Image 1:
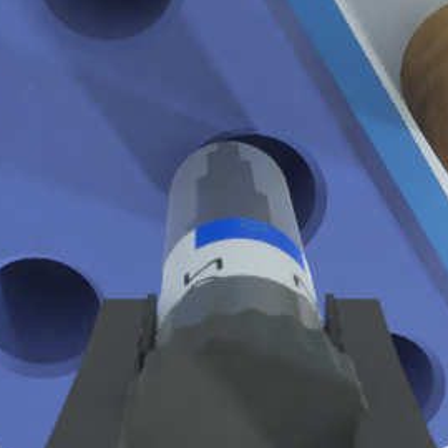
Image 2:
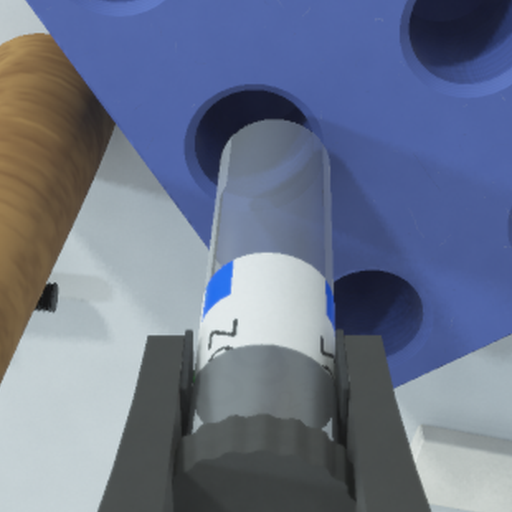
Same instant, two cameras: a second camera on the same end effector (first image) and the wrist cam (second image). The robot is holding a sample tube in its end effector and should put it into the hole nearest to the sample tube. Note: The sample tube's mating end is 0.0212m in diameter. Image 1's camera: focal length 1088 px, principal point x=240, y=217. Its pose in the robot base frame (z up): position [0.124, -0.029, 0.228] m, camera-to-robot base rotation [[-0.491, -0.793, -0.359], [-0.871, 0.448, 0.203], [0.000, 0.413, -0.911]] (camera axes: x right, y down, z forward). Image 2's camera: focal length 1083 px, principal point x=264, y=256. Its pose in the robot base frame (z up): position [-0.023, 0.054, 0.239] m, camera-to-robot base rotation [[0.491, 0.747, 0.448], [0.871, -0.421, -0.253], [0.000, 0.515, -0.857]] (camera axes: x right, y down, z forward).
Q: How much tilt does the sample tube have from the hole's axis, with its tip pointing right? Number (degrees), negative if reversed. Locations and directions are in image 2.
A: 2

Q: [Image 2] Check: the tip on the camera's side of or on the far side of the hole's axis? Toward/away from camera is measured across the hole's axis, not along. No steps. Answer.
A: Far side

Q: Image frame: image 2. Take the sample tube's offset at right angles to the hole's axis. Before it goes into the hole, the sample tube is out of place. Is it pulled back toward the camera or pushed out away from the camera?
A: Pushed out

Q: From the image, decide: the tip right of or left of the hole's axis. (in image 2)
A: Right

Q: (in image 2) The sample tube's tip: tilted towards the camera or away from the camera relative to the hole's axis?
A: Towards
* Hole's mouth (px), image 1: x=251, y=198
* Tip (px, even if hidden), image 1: x=228, y=197
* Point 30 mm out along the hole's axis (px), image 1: x=253, y=275
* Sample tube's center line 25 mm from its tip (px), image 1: x=232, y=245
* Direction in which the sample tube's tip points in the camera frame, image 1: [-0.03, -0.32, 0.95]
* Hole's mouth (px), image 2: x=254, y=149
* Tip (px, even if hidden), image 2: x=275, y=164
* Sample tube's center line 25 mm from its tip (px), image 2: x=271, y=240
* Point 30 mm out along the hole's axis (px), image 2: x=252, y=224
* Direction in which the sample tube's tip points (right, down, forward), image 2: [0.03, -0.60, 0.80]
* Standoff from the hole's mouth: 3.2 mm
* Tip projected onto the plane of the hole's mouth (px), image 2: x=275, y=157
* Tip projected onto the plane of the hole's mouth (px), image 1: x=229, y=190
